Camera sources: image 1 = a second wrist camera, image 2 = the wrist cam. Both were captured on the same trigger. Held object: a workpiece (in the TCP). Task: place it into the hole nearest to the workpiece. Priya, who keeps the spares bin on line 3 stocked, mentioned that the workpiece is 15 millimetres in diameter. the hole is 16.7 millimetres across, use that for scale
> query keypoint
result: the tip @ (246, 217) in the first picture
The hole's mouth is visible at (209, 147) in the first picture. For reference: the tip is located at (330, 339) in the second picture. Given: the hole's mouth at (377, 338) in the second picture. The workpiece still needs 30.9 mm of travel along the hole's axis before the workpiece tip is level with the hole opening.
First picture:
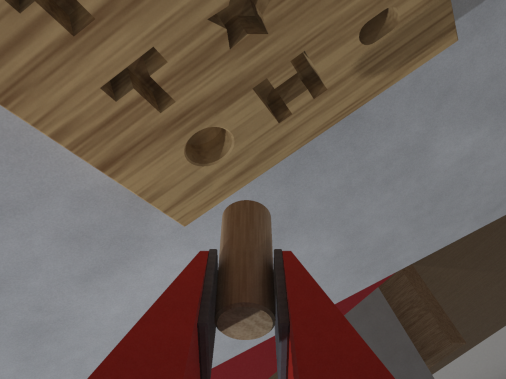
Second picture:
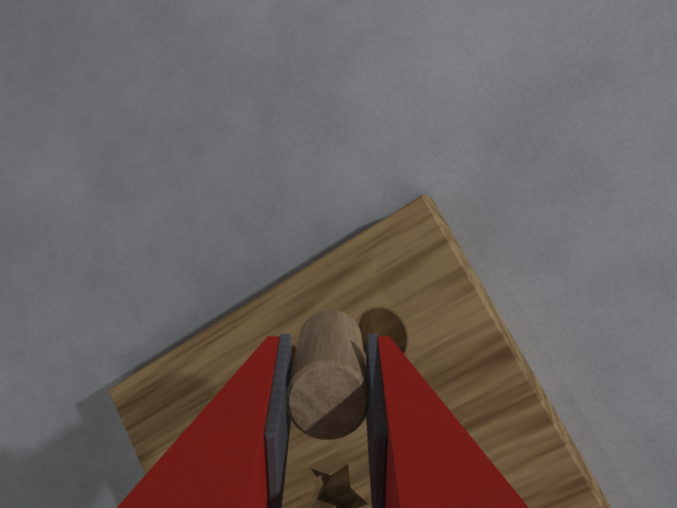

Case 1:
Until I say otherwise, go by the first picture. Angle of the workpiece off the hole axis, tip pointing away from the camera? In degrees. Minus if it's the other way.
+15
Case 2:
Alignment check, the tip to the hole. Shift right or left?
left
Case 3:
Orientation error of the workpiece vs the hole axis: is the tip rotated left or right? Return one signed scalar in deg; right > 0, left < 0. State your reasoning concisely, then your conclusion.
Tip at (246, 217)
30 mm back along its center line: (245, 295)
If it were straight, that would be at (284, 300)
The difference has a component of 33.2 px left
At about 3.81 px/mm, that's 33.2 / 3.81 = 8.7 mm
Its rear end leans asin(8.7 / 30) = 17° that way, so its tip points right
Answer: +17
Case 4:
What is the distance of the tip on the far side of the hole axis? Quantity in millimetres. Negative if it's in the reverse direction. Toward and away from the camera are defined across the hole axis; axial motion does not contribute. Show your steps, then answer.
The first picture: tip at (246, 217), hole at (209, 147)
The second picture: tip at (330, 339), hole at (377, 338)
Let g be the gap along the axis, d the offset away from the first picture's camera, and s the offset to the right in the first picture
s ≈ 1.5 mm
In the first picture it looks 24.1 mm out along the axis: 0.71 g + 0.7 d = 24.1
In the second picture it looks -3.2 mm across the axis (down is positive): -0.99 d - 0.11 s = -3.2
Solving: g = 30.9 mm, d = 3.1 mm
Answer: +3.1
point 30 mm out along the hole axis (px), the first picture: (238, 211)
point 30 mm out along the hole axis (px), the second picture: (340, 350)
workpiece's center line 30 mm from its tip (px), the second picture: (328, 384)
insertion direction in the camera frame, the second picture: [0.35, 0.03, 0.94]
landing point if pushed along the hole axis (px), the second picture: (369, 328)
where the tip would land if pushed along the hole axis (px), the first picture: (216, 151)
